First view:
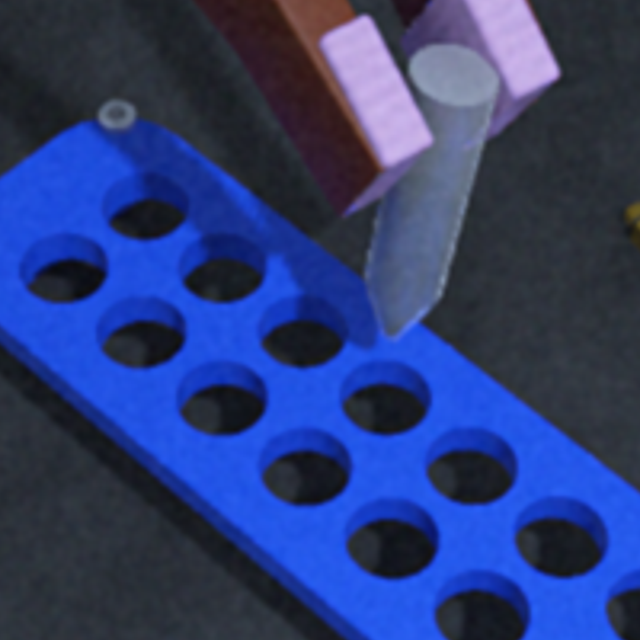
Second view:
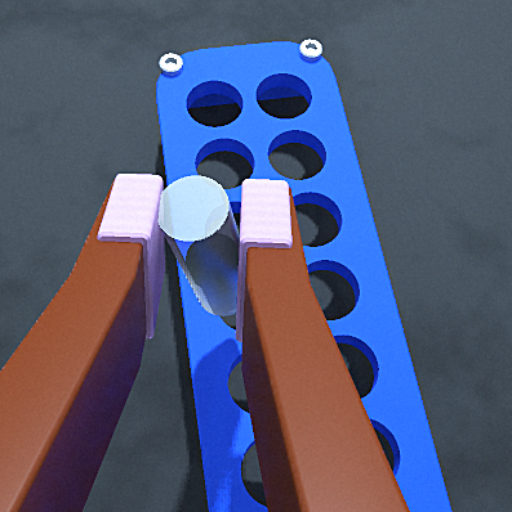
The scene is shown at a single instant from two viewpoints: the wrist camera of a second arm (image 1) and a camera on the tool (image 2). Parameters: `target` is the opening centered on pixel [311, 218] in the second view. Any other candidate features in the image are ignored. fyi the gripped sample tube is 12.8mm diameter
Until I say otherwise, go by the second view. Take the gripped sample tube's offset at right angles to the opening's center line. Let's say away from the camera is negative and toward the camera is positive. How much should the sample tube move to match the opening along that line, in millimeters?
-30.5 mm

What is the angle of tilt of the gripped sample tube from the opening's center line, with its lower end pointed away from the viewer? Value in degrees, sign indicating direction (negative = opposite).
+1

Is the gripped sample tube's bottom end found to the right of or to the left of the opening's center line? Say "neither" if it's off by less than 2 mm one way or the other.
Left

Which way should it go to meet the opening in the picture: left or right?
Right

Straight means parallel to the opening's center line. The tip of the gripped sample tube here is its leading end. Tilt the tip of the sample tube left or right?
Left

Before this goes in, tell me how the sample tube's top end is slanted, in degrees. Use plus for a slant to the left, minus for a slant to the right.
+8°

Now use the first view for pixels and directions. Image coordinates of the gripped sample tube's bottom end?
[390, 333]

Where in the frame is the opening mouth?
[392, 538]

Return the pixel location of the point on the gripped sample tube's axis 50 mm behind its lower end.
[454, 75]

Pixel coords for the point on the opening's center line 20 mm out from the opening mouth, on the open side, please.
[400, 468]

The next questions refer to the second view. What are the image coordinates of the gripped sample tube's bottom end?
[232, 306]

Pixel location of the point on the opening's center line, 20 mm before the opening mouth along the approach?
[320, 181]

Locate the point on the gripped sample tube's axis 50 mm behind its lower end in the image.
[192, 207]

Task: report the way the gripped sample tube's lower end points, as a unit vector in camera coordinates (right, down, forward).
[0.10, 0.46, 0.88]

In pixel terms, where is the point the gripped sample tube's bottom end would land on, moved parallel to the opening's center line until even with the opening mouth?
[231, 318]

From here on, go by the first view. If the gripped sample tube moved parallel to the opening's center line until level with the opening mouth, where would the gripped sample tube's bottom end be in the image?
[387, 368]

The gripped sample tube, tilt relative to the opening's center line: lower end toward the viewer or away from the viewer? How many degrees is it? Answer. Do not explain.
Toward, 6°

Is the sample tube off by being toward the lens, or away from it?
Away from the lens, 34.2 mm.
